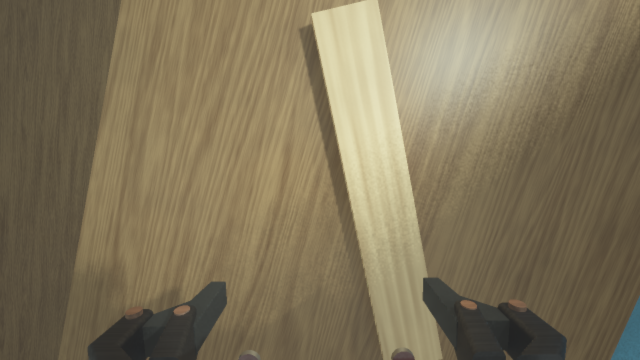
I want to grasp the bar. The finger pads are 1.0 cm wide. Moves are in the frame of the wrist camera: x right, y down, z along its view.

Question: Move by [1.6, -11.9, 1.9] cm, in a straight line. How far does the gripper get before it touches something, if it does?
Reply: All the way

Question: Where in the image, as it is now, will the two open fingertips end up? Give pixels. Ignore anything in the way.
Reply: [272, 25] and [440, 20]

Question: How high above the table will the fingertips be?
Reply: 3.6 cm

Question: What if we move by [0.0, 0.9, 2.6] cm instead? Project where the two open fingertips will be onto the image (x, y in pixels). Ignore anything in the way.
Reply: [244, 290] and [403, 287]

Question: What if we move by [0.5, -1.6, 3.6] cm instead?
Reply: [259, 234] and [407, 231]

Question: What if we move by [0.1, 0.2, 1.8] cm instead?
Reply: [241, 281] and [410, 278]
